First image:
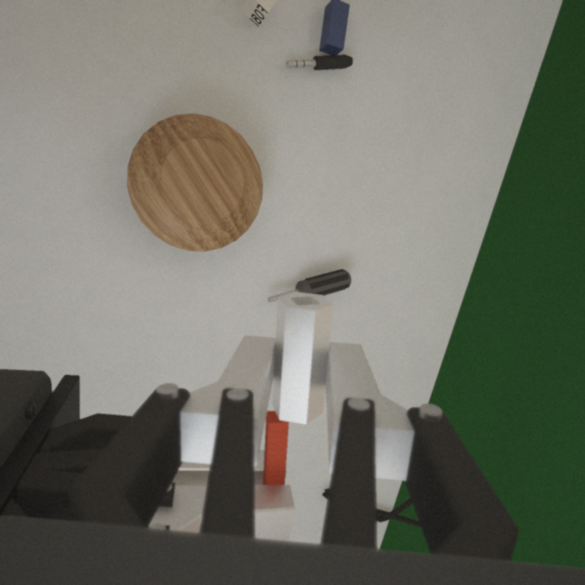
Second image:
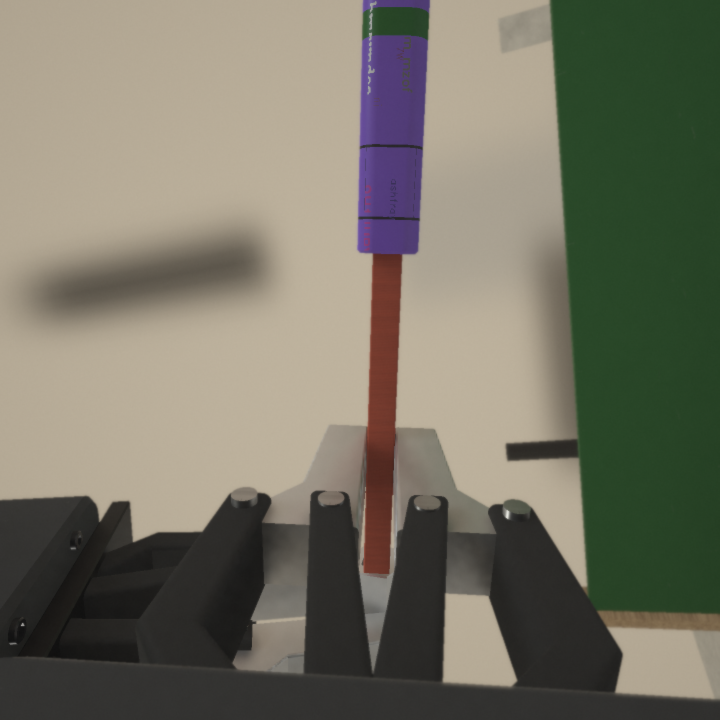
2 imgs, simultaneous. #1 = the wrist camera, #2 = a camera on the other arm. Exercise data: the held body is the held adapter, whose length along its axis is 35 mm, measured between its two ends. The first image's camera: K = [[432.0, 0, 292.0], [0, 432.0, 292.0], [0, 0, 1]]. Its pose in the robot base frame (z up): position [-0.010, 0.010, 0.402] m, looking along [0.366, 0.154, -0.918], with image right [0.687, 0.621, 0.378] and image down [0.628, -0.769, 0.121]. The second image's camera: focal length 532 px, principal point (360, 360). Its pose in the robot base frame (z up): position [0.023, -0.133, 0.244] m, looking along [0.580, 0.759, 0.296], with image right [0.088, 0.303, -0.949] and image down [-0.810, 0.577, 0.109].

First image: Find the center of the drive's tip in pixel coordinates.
(277, 416)

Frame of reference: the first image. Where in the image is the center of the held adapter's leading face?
(297, 409)

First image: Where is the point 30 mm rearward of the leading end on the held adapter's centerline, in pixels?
(303, 318)

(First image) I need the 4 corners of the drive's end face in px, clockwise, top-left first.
(266, 410), (286, 410), (289, 422), (268, 423)

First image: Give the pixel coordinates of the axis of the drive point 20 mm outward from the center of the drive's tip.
(280, 357)

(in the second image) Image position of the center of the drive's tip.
(376, 565)

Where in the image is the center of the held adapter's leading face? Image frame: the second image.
(376, 559)

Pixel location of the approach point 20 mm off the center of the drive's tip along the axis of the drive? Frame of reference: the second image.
(374, 635)

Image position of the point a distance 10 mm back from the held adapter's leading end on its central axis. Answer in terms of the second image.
(375, 593)

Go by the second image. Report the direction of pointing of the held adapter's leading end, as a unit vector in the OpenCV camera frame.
[0.02, -0.98, -0.21]

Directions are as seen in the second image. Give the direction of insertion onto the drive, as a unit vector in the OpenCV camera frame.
[0.02, -0.98, -0.21]

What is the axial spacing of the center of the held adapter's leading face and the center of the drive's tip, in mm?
2.2 mm

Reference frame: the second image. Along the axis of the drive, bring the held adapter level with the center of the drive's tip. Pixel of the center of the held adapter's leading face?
(376, 552)

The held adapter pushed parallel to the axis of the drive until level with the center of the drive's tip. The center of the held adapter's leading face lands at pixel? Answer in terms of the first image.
(296, 416)

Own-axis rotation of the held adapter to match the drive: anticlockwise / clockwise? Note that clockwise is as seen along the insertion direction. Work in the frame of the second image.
Clockwise

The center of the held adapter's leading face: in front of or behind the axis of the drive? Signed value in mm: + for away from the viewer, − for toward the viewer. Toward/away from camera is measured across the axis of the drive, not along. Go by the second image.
+5.9

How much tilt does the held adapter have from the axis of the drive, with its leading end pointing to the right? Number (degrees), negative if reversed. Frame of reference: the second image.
0

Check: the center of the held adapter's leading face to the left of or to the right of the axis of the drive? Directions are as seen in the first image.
Right
